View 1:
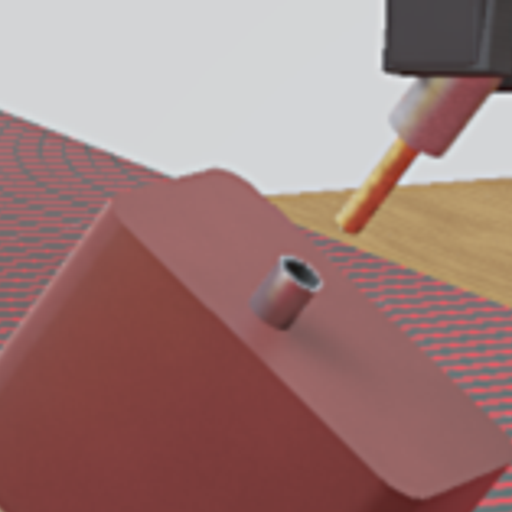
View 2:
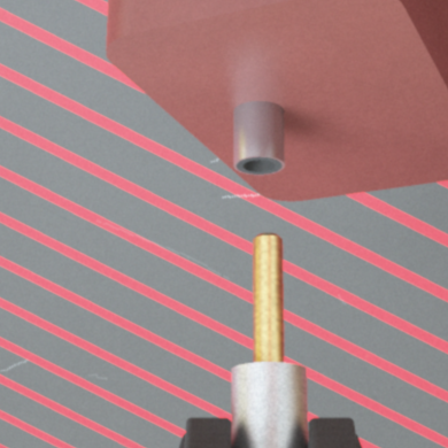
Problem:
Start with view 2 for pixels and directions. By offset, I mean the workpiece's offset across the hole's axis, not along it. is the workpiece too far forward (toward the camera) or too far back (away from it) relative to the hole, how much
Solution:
too far back, 1 mm
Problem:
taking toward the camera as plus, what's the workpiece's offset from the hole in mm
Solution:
-1 mm
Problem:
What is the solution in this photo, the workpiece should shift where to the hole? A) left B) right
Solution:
A
